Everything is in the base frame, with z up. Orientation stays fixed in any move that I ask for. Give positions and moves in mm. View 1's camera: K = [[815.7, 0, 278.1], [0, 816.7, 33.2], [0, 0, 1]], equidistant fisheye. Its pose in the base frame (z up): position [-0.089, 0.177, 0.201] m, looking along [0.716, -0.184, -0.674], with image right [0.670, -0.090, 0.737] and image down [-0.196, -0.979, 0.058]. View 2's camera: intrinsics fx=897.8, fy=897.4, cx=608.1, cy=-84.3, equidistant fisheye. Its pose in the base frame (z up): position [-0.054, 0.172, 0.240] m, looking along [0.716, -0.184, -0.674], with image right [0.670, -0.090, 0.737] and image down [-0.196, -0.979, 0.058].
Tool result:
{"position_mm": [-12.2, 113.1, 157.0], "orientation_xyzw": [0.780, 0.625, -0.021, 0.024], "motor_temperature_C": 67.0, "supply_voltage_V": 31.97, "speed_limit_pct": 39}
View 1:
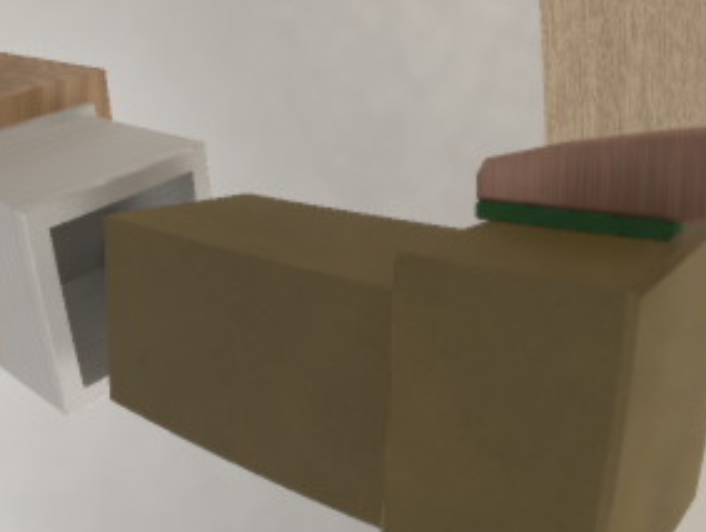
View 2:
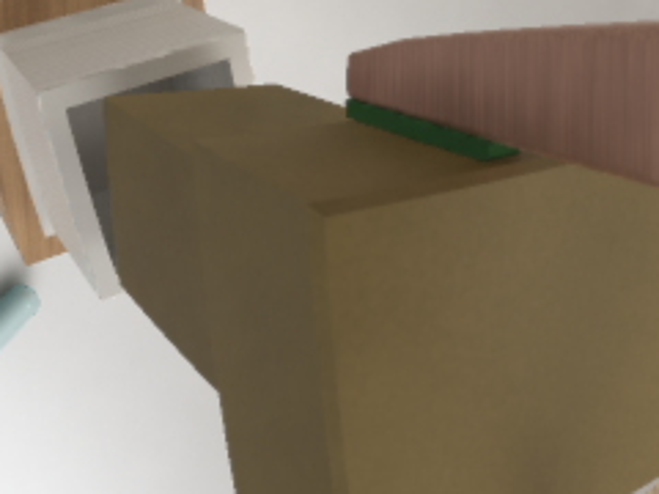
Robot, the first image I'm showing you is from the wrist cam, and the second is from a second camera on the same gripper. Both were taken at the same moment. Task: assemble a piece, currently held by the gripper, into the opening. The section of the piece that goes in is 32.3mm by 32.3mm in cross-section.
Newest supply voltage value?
31.97 V
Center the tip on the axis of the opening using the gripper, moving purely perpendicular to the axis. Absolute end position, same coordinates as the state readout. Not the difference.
[-13.3, 113.0, 157.0]
